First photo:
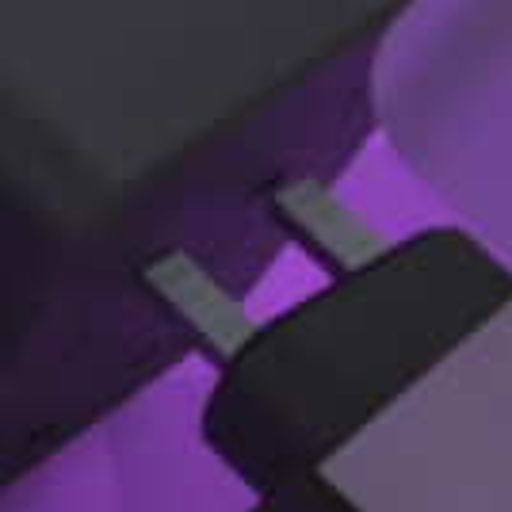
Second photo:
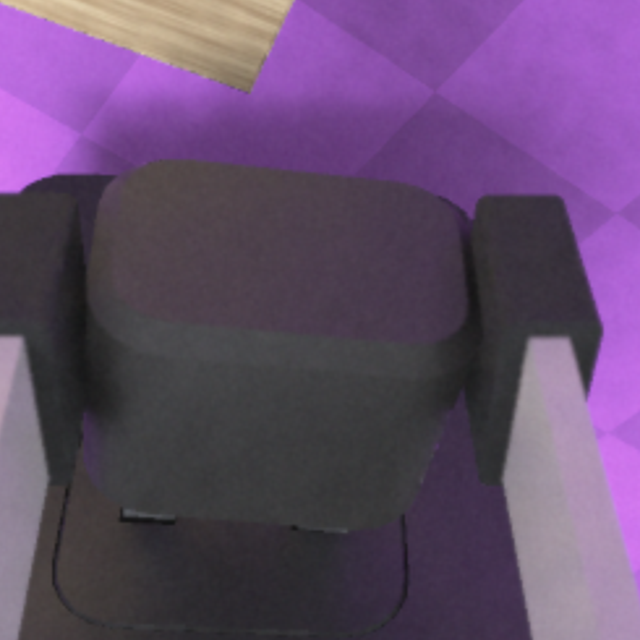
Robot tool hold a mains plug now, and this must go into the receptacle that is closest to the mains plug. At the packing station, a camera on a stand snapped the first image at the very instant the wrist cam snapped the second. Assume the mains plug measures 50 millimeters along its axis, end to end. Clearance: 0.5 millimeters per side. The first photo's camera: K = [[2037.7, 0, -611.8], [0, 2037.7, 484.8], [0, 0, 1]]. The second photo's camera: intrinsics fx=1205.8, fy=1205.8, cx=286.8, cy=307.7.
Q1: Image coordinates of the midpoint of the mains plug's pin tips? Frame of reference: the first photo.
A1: (220, 230)

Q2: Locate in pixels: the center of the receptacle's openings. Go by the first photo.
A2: (209, 225)

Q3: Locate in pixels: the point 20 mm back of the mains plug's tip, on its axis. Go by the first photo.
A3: (330, 335)

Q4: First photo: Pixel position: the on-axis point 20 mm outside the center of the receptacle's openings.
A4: (322, 333)

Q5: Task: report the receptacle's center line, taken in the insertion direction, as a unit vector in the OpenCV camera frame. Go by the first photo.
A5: [-0.59, -0.73, 0.34]

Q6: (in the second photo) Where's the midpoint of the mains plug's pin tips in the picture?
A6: (236, 512)

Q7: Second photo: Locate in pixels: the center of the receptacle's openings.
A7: (234, 512)

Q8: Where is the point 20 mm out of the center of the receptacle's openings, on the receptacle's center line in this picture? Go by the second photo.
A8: (237, 408)

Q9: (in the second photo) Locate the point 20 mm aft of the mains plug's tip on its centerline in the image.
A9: (255, 423)

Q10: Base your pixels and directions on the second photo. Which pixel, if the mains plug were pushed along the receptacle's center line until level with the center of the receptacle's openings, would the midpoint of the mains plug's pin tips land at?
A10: (236, 519)

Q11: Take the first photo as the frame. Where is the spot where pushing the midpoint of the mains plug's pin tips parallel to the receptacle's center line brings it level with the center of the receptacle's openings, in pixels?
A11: (211, 222)

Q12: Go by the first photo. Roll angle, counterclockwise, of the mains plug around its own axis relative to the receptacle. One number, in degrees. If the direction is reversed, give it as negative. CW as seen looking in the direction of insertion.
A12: 1

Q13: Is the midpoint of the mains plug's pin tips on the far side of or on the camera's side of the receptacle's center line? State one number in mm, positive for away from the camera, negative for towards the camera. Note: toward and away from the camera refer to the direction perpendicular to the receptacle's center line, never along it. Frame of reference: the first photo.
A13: -1.1

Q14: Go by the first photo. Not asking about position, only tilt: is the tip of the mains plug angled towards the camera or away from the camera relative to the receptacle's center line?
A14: Away

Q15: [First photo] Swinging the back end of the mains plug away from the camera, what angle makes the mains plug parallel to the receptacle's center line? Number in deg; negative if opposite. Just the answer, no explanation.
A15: 8

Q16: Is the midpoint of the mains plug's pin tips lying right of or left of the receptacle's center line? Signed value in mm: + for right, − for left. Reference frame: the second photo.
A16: 0.3

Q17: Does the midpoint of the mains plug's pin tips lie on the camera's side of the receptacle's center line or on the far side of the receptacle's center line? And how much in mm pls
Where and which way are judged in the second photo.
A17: 1.2 mm to the camera's side

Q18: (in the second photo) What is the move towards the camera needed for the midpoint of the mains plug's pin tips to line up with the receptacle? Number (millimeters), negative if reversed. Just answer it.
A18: -1.2
